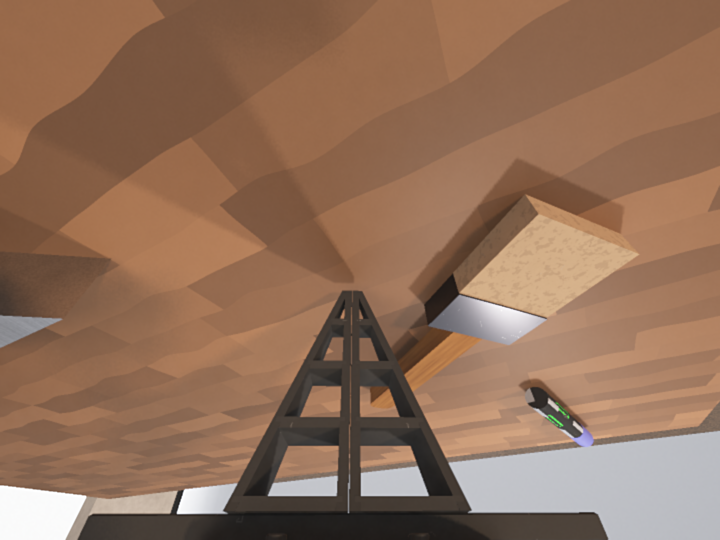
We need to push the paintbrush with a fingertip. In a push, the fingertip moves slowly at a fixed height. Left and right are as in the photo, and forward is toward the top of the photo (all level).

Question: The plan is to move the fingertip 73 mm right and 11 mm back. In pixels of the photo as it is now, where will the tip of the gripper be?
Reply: (498, 307)

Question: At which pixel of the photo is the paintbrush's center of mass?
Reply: (466, 325)

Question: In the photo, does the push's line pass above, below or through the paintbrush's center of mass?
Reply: Above it

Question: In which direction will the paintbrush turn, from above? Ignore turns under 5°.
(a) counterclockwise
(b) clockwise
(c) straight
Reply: b
